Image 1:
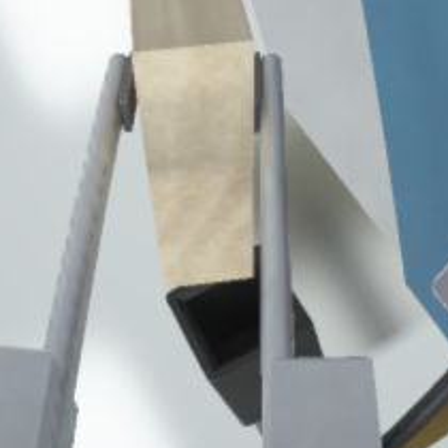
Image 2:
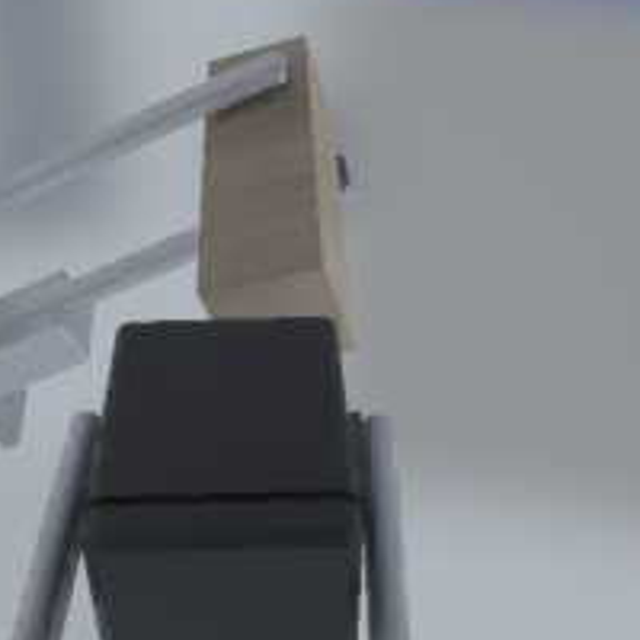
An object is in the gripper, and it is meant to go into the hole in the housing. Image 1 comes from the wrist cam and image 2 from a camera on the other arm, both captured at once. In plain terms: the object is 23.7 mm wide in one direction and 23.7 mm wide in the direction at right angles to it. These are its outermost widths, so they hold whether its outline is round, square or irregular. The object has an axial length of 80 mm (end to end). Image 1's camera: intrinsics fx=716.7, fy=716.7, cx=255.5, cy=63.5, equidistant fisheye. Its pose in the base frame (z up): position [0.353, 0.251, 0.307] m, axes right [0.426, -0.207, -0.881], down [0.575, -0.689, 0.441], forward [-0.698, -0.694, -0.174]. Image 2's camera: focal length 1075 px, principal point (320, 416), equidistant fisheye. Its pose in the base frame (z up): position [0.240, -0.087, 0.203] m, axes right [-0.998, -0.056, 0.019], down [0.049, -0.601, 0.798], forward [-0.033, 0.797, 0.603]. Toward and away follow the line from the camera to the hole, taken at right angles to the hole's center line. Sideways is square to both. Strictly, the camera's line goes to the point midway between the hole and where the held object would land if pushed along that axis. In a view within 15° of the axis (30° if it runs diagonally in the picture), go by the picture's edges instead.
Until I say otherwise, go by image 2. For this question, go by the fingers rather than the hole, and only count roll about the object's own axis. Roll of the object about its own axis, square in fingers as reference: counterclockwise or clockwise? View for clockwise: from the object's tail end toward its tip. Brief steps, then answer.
Across its tip, its midline runs from (220, 338) to (337, 310)
Square in the fingers, that would run from (224, 344) to (334, 303)
So it's rolled about 10° counterclockwise
Answer: counterclockwise
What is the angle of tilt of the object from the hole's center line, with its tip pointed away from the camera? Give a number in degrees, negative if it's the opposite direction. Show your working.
Tip at (278, 324)
50 mm back along its center line: (273, 160)
If it were straight, that would be at (273, 204)
The difference has a component of 45.8 px closer to the camera
At about 4.03 px/mm, that's 45.8 / 4.03 = 11.4 mm
Its tail end leans asin(11.4 / 50) = 13° that way, so its tip points farther from the camera
Answer: 13
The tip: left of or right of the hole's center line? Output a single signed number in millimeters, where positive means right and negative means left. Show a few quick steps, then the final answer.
Tip at (278, 324), hole at (229, 406)
Gap along the axis ≈ 25.0 mm
Pushed straight in, it lands at (282, 405)
Its miss has a component of 52.4 px right
Scale that way ≈ 5.97 px/mm
Offset = 52.4 / 5.97 = 8.8 mm
Answer: 8.8
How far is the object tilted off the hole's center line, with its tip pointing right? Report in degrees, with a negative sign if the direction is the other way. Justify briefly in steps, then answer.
Tip at (278, 324)
50 mm back along its center line: (273, 160)
If it were straight, that would be at (273, 204)
The difference has a component of 0.1 px left
At about 4.5 px/mm, that's 0.1 / 4.5 = 0.0 mm
Its tail end leans asin(0.0 / 50) = 0° that way
Answer: 0
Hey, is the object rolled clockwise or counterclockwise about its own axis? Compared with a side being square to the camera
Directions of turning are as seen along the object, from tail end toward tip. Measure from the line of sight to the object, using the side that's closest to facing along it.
clockwise
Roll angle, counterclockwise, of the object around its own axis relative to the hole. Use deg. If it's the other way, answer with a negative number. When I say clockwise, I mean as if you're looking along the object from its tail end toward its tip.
-17
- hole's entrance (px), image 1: (236, 310)
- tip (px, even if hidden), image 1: (203, 249)
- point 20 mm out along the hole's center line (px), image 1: (221, 280)
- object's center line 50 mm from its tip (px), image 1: (193, 118)
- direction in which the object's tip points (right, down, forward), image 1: [-0.01, 0.78, 0.62]
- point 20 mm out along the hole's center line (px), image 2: (231, 339)
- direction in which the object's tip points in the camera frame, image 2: [0.05, 0.78, -0.63]
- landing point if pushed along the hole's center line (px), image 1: (223, 289)
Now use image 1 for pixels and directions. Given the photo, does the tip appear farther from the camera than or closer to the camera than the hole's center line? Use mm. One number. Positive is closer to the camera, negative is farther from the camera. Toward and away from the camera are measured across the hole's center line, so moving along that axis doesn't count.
-8.8
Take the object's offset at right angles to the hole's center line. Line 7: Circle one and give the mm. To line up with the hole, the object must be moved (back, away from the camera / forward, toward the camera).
Forward, toward the camera, 8.8 mm
